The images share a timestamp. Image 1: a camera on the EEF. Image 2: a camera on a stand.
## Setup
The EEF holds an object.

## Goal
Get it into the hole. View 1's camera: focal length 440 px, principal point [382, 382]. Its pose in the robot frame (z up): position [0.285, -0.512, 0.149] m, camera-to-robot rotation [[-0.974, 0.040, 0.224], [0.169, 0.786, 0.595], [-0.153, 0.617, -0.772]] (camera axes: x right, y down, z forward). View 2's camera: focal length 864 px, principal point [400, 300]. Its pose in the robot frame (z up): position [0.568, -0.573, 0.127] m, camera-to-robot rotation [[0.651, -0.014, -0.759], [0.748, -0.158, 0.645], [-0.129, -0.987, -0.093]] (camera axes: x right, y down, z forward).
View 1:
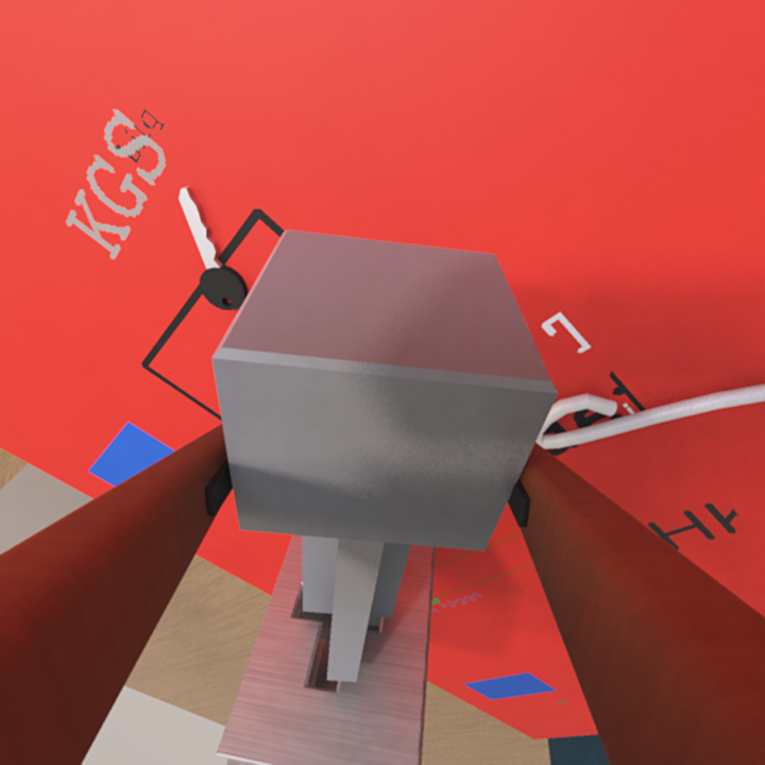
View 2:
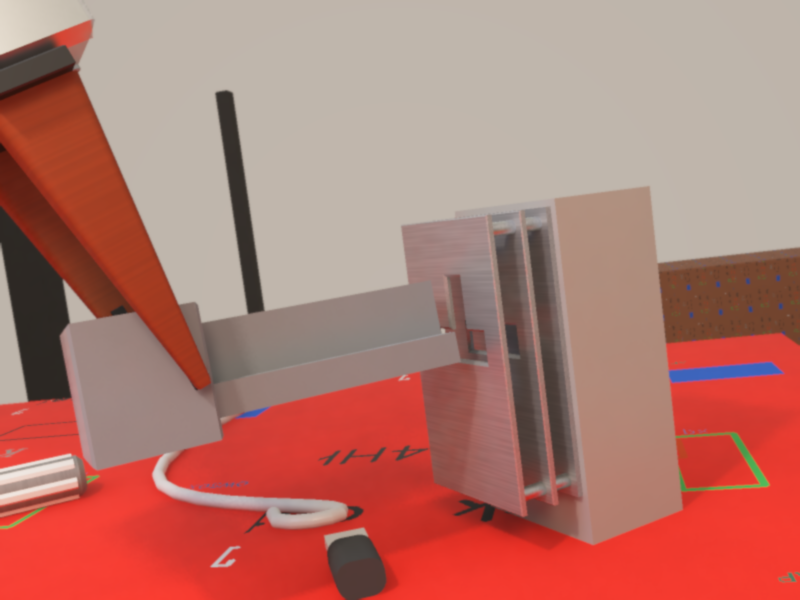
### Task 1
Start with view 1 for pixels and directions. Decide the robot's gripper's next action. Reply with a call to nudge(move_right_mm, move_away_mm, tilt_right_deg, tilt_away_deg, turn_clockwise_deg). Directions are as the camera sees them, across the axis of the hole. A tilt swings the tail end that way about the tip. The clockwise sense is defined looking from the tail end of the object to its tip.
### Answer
nudge(-4.6, 1.4, -5, 1, 7)
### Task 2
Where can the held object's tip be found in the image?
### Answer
[346, 628]
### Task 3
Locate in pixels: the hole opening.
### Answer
[333, 635]
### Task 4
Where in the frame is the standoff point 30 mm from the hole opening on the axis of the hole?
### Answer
[328, 594]
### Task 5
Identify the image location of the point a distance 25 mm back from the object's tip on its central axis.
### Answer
[350, 593]
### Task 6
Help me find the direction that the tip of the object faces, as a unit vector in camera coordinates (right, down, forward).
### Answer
[-0.11, 0.78, 0.62]
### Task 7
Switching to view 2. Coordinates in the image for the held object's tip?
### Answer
[433, 322]
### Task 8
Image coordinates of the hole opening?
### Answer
[456, 319]
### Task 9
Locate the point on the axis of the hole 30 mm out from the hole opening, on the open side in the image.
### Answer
[386, 333]
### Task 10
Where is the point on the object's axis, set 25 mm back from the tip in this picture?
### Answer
[371, 335]
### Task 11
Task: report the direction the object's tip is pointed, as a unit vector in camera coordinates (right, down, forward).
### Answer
[0.90, -0.17, 0.41]
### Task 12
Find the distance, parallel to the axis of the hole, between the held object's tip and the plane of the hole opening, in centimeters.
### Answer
0.7 cm
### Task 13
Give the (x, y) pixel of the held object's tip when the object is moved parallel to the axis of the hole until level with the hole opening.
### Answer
[449, 319]
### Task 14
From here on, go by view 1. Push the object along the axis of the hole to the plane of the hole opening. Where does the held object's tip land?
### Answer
[346, 637]
